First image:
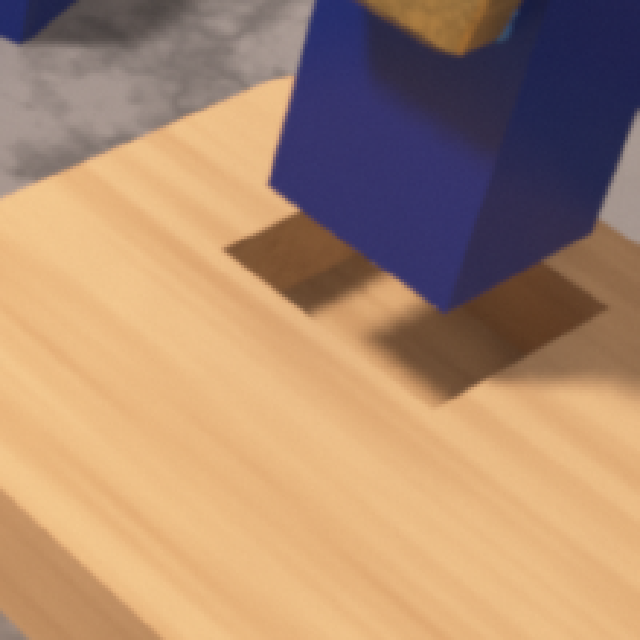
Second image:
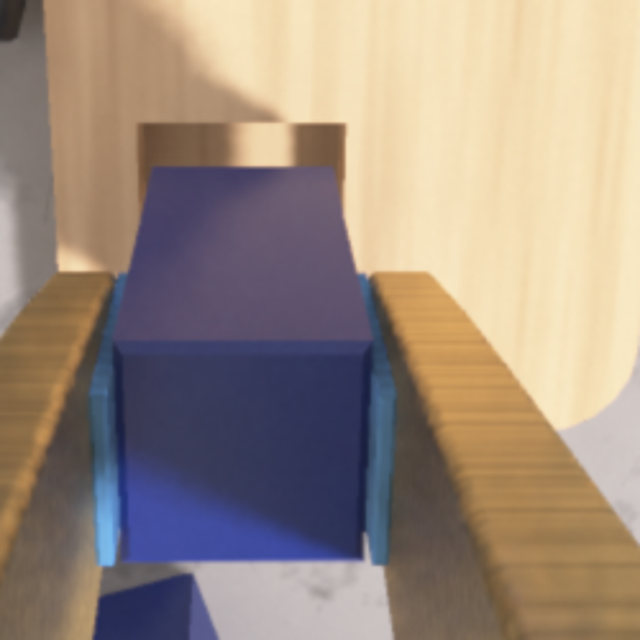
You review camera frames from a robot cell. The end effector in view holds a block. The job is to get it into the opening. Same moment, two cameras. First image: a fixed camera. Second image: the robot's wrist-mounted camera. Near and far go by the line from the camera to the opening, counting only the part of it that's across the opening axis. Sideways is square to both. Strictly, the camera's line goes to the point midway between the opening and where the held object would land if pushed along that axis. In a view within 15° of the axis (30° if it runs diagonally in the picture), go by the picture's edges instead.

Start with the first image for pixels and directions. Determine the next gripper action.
It's lined up and straight, so push it straight in.
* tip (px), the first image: [426, 216]
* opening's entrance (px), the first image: [414, 278]
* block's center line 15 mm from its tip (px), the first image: [465, 91]
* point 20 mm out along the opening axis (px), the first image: [466, 116]
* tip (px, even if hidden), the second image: [242, 247]
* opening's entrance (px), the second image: [241, 222]
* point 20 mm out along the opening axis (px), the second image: [241, 279]
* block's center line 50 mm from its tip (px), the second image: [242, 446]
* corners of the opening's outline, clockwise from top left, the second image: [136, 123], [346, 123], [340, 316], [142, 316]
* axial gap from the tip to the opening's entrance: 7.5 mm
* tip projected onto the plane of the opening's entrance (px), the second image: [242, 227]
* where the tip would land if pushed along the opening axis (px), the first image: [407, 275]
